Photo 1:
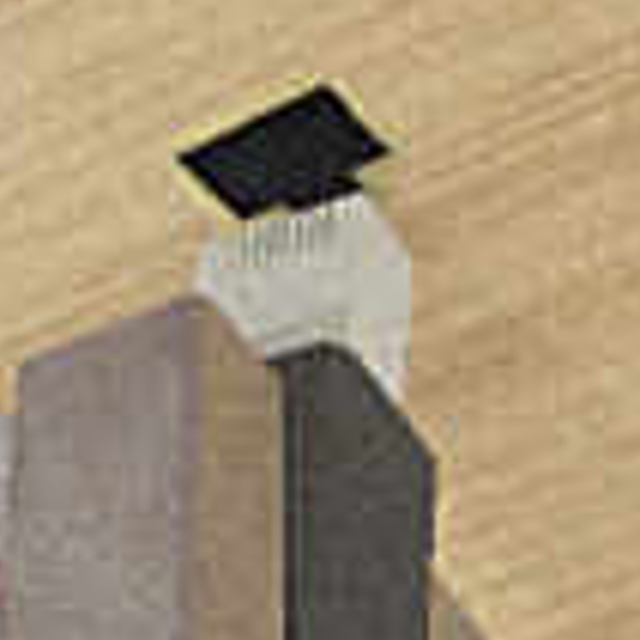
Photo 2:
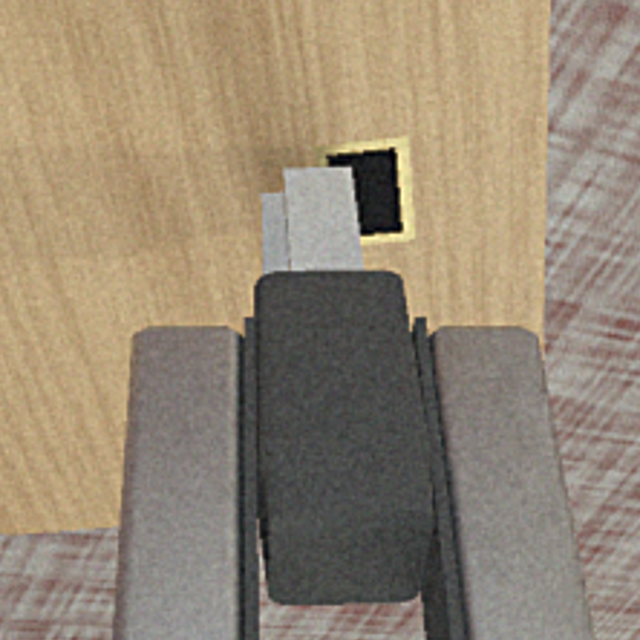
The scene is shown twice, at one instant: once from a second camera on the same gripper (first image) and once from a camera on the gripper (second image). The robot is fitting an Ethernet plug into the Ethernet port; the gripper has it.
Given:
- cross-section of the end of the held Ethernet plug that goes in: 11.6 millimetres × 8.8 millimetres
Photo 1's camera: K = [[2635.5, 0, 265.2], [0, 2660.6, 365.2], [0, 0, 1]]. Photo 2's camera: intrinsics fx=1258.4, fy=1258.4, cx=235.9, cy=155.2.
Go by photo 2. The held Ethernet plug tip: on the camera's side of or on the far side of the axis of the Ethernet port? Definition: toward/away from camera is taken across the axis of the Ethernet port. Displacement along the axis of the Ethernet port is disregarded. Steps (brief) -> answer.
Photo 2: tip at [314, 207], Ethernet port at [365, 194]
Photo 1: tip at [306, 251], Ethernet port at [282, 154]
Let g be the gap along the axis, d the offset away from photo 2's camera, and s the offset to the right in photo 2
s ≈ -5.3 mm
In photo 2 it looks 0.8 mm out along the axis: 0.68 g + 0.73 d + 0.02 s = 0.8
In photo 1 it looks 5.7 mm out along the axis: 0.71 g - 0.47 d - 0.52 s = 5.7
Solving: g = 3.1 mm, d = -1.6 mm
Answer: camera's side
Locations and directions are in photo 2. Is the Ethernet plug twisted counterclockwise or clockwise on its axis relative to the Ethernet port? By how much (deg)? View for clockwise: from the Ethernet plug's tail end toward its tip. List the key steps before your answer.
Across its tip, its midline runs from [271, 208] to [358, 207]
Matched to the Ethernet port, that would run from [271, 212] to [357, 202]
So it's rolled about 8° clockwise
Answer: 8° clockwise
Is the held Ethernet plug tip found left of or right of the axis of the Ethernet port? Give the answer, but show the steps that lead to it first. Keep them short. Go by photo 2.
Tip at [314, 207], Ethernet port at [365, 194]
Gap along the axis ≈ 3.1 mm
Pushed straight in, it lands at [313, 187]
Its miss has a component of 51.6 px left
Scale that way ≈ 9.66 px/mm
Offset = 51.6 / 9.66 = 5.3 mm
Answer: left
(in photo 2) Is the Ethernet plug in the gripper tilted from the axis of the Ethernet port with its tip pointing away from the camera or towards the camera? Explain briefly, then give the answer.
Tip at [314, 207]
30 mm back along its center line: [338, 458]
If it were straight, that would be at [331, 452]
The difference has a component of 6.5 px away from the camera
At about 7.19 px/mm, that's 6.5 / 7.19 = 0.9 mm
Its tail end leans asin(0.9 / 30) = 2° that way, so its tip points towards the camera
Answer: towards
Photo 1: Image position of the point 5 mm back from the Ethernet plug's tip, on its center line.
[299, 309]
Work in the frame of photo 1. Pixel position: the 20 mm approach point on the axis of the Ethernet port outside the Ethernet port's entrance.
[245, 404]
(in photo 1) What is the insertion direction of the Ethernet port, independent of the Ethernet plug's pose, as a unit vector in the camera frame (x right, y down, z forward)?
[0.11, -0.76, 0.64]
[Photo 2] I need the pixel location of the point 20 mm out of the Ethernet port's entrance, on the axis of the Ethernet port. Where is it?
[382, 341]
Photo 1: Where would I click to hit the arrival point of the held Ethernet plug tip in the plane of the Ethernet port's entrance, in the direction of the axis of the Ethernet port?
[311, 215]
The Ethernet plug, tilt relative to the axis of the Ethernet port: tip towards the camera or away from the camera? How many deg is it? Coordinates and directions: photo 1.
2° away
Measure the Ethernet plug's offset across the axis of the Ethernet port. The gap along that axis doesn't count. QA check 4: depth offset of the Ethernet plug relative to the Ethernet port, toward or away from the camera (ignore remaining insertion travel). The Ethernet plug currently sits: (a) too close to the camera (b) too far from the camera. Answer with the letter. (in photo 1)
b
